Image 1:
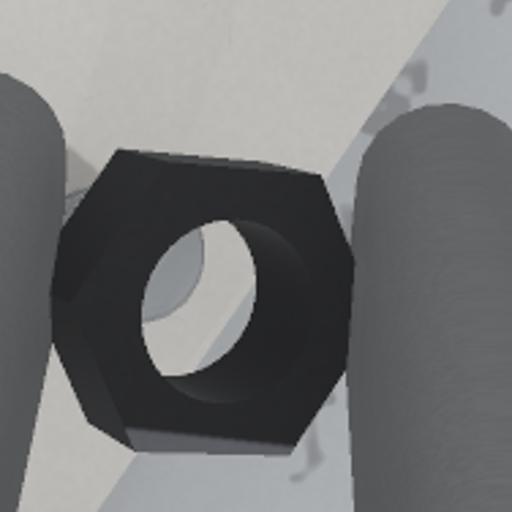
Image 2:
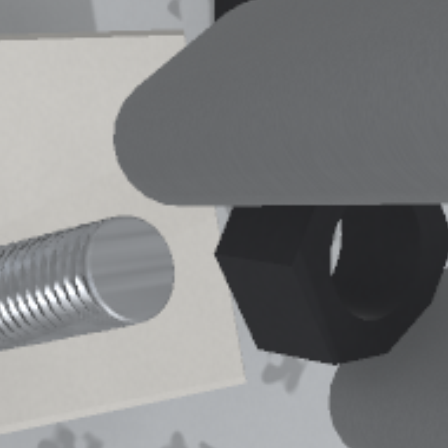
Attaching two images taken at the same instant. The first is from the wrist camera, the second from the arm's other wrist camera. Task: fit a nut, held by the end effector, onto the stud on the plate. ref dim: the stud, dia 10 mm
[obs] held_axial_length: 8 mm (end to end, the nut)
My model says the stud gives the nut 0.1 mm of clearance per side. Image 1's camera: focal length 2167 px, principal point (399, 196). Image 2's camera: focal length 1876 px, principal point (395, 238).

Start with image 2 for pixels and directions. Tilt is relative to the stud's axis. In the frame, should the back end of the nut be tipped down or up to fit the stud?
up
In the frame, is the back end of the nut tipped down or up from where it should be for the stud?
down
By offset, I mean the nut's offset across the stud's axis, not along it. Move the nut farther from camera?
Yes
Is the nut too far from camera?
No
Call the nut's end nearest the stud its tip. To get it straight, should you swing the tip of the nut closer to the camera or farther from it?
farther
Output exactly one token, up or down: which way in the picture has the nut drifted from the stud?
down
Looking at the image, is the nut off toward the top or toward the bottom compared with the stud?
It's off toward the bottom of the image.
